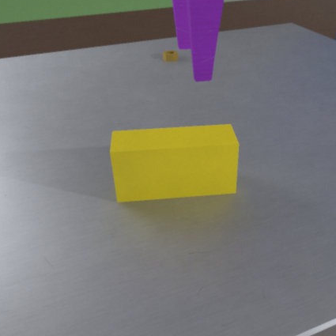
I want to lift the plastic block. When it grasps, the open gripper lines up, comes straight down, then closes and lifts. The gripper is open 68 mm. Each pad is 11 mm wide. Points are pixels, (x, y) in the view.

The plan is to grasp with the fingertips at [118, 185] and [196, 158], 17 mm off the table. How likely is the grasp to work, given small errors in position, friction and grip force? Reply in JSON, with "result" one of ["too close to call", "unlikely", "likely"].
{"result": "unlikely"}
